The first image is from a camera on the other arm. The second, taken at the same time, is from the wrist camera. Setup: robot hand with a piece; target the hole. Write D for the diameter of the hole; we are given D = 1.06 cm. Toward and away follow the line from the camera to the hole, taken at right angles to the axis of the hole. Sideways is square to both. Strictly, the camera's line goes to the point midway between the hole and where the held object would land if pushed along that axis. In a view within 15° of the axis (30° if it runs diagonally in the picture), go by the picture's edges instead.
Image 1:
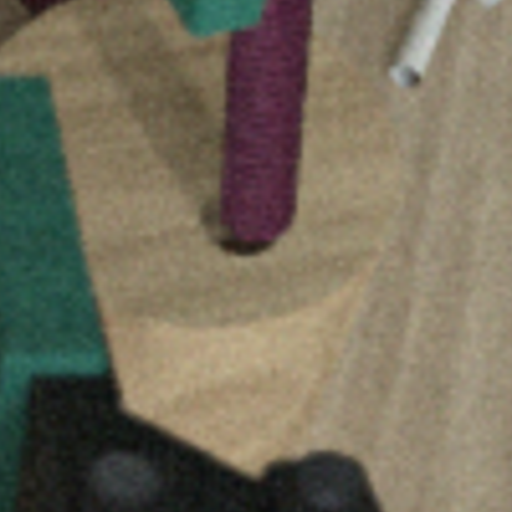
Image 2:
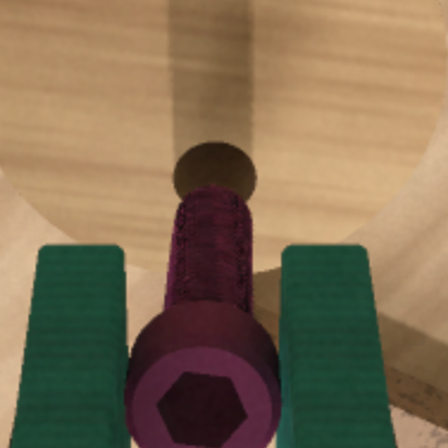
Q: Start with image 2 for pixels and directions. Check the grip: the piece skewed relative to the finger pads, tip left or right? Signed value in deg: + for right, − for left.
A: 1
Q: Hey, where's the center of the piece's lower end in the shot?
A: (213, 221)
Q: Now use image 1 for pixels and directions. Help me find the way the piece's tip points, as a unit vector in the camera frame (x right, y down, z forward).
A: [0.10, 0.74, 0.67]
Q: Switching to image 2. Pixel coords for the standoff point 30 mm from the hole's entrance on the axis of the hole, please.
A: (216, 313)
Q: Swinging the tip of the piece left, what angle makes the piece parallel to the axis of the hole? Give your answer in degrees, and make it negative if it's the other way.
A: 1
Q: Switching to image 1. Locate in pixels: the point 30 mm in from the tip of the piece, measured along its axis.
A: (269, 23)
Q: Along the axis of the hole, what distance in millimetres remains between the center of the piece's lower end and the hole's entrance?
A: 5 mm
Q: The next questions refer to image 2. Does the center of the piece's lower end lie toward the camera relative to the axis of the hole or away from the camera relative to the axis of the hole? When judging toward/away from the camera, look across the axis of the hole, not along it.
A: Away
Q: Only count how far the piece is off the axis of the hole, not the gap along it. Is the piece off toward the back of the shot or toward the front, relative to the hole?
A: Toward the back
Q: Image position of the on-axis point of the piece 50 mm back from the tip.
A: (203, 390)
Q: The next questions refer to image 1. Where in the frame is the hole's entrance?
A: (240, 222)
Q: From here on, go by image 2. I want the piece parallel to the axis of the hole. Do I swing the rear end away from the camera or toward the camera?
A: Away
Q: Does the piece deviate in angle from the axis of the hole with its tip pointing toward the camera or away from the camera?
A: Away
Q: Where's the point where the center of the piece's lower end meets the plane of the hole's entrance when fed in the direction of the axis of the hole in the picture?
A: (213, 199)
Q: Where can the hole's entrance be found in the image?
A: (214, 178)
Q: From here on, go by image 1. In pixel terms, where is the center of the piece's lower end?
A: (257, 215)
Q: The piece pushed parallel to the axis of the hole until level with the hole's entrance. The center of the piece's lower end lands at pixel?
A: (249, 241)
